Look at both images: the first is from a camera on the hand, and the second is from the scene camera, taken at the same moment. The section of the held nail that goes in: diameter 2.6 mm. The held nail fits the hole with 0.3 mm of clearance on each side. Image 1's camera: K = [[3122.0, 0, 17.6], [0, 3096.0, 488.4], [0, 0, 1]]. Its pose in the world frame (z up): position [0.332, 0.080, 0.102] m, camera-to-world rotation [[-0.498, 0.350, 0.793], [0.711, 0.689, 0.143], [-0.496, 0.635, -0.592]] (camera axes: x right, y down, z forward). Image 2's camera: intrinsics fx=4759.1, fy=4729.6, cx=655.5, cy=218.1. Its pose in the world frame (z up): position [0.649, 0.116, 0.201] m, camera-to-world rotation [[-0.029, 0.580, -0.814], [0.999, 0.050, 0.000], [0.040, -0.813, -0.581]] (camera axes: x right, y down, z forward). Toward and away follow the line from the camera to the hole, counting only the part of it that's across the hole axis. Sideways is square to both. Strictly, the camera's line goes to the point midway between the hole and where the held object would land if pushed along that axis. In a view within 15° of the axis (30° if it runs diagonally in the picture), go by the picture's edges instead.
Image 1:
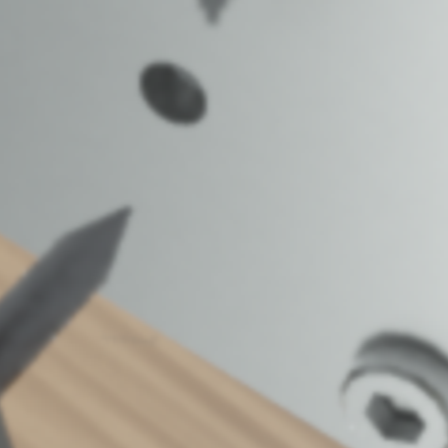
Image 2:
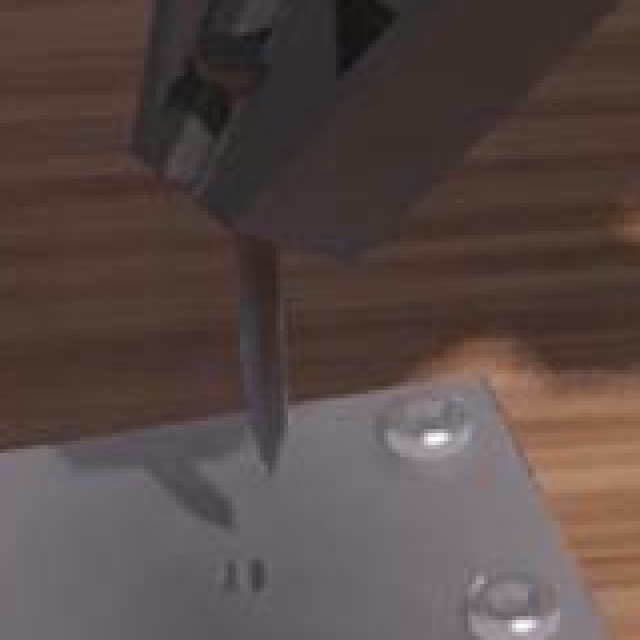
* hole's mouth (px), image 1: [172, 93]
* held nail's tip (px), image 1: [128, 209]
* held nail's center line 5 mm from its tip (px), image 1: [66, 276]
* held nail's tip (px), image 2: [270, 474]
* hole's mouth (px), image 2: [245, 575]
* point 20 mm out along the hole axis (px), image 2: [242, 315]
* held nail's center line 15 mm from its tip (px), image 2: [258, 266]
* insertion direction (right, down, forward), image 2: [-0.04, 0.81, 0.58]
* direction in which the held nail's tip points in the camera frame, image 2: [0.01, 0.85, 0.53]
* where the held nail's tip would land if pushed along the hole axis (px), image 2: [271, 565]
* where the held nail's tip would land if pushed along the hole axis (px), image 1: [212, 107]
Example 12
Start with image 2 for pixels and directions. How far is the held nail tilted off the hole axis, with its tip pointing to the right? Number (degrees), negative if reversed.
2
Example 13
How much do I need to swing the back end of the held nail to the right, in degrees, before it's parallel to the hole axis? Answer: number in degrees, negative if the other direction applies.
2
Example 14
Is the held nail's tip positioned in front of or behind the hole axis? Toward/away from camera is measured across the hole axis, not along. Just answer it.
behind
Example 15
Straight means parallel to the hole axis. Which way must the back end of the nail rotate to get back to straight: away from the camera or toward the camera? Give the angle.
Toward the camera, 4°
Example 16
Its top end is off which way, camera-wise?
Away from the camera.
